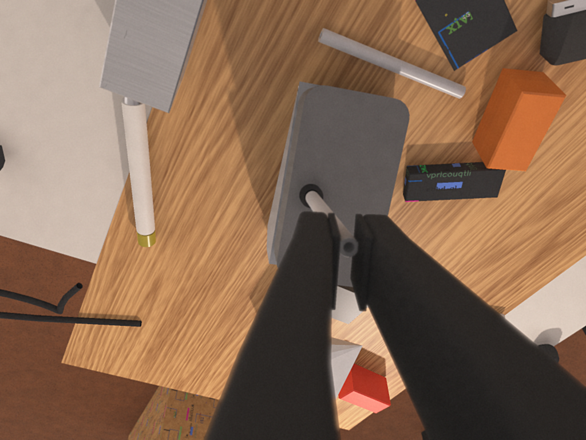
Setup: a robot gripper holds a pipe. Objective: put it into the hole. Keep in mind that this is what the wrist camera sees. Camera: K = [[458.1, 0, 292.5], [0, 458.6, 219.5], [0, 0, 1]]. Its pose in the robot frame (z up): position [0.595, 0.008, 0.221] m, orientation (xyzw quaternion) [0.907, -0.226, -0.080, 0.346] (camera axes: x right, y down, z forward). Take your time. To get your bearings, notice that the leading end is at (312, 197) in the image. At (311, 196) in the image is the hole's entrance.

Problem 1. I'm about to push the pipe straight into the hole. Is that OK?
Yes. It's lined up and straight, so push it straight in.
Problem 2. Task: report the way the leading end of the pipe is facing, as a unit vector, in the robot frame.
[-0.30, -0.36, -0.88]
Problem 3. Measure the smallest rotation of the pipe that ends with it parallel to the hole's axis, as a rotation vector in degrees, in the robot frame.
[0, 0, 0]
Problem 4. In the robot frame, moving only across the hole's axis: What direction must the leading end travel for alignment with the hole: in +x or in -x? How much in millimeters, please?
+x, 0.1 mm
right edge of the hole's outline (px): (319, 196)
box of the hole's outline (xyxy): [304, 189, 319, 203]
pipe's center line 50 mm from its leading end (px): (331, 223)
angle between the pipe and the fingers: 7°
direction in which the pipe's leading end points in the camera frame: [-0.10, -0.24, 0.96]
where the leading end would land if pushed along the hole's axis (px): (311, 197)
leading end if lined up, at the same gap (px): (312, 197)
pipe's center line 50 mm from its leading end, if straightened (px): (331, 223)
